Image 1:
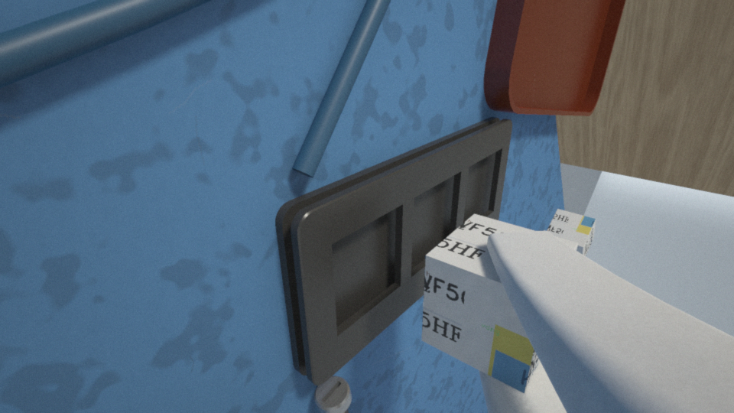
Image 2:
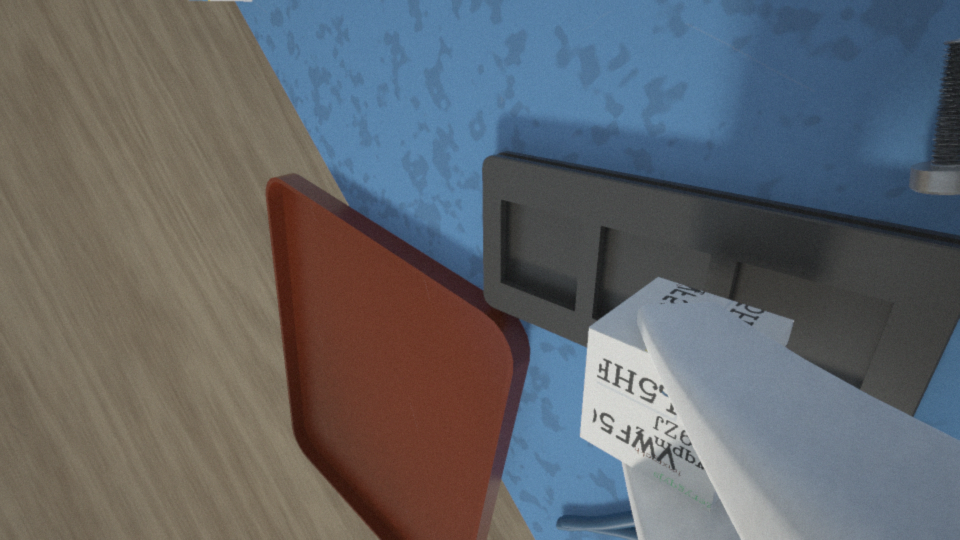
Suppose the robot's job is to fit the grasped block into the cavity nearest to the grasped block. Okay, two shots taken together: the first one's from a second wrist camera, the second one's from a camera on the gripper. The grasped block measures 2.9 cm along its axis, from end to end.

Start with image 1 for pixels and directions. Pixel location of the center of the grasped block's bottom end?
(448, 274)

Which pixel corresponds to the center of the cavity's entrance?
(371, 268)

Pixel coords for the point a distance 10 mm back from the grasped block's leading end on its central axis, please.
(481, 287)

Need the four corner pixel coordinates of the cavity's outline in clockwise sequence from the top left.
(331, 244), (403, 204), (400, 285), (337, 336)

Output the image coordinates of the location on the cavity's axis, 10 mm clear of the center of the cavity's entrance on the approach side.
(398, 281)

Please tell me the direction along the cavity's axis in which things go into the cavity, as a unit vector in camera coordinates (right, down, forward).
[-0.76, -0.27, 0.59]

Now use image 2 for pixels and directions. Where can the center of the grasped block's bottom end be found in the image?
(709, 351)

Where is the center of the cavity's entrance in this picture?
(791, 338)

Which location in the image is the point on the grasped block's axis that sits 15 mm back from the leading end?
(679, 383)

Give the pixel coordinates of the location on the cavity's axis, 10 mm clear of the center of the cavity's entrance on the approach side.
(779, 357)

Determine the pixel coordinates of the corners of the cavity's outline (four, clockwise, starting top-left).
(736, 261), (894, 302), (848, 418), (712, 365)

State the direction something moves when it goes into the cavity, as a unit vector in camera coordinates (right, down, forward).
[0.67, -0.34, 0.67]

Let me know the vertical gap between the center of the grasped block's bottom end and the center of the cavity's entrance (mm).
18.8

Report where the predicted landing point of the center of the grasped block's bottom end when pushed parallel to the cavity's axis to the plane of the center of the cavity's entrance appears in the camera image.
(737, 317)

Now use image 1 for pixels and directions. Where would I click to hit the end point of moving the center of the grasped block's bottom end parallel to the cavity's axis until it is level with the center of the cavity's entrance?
(396, 252)

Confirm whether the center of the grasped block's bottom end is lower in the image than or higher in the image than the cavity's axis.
higher

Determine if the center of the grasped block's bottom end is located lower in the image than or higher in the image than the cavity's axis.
higher

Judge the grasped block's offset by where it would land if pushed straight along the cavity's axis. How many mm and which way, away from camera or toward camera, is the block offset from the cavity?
9.9 mm away from the camera.

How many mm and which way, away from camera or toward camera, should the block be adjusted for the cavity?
9.9 mm toward the camera.

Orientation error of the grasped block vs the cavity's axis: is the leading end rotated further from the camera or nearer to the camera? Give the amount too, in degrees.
1° nearer

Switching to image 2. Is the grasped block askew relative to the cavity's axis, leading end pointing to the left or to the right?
right

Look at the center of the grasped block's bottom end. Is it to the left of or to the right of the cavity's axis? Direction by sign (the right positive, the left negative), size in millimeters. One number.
-12.3

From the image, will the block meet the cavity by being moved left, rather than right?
No
